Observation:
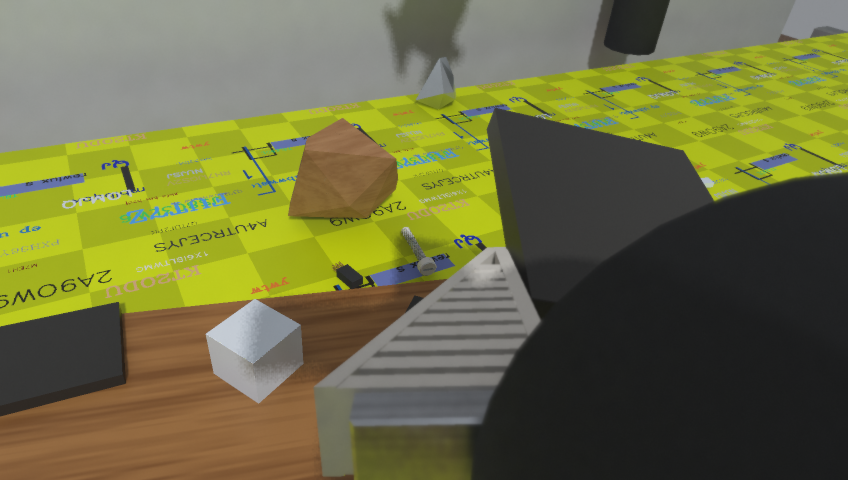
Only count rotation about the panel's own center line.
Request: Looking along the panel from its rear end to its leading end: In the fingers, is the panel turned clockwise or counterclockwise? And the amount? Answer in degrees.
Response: 16° clockwise
